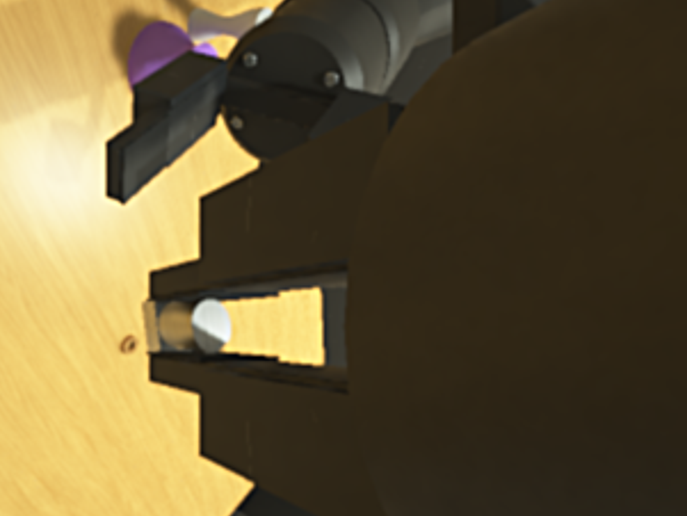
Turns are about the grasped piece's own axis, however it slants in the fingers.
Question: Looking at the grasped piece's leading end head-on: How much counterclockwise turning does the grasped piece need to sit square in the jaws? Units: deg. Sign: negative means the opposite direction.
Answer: 9
